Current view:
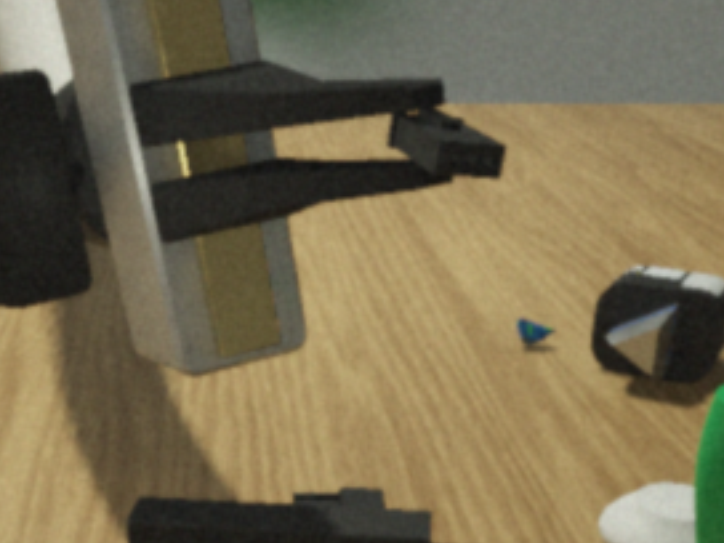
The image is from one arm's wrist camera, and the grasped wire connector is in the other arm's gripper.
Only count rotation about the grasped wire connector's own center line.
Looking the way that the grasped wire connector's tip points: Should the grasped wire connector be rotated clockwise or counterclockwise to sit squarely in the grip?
clockwise
